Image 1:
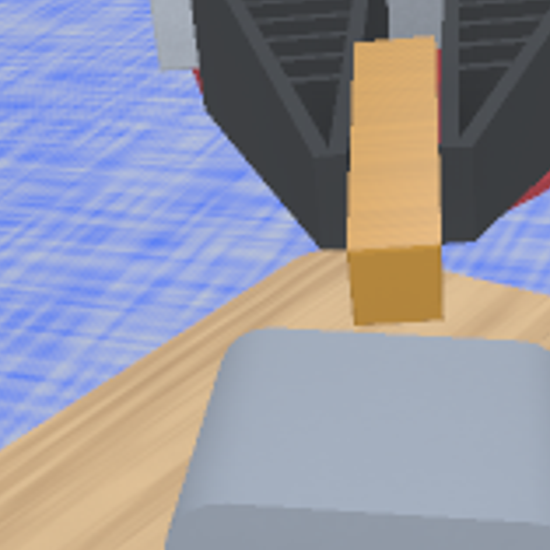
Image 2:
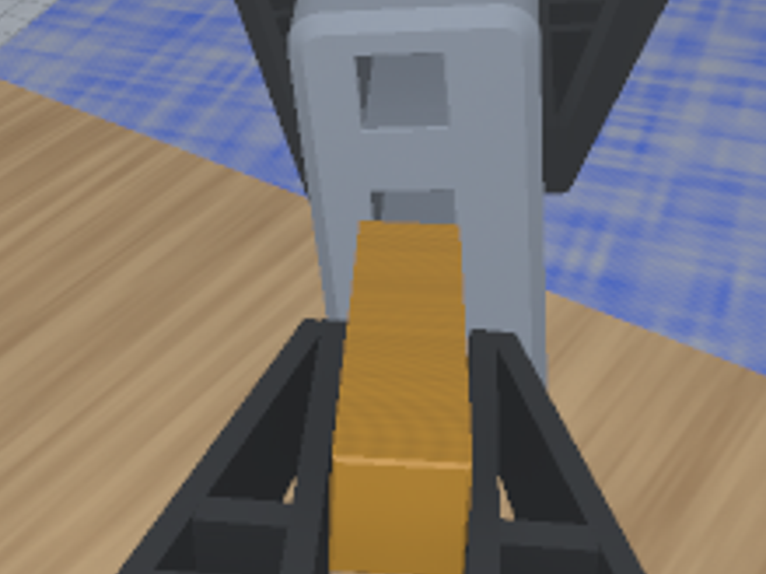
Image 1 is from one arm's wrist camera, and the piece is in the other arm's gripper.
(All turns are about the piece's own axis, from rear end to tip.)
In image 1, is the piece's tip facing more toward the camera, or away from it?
Toward
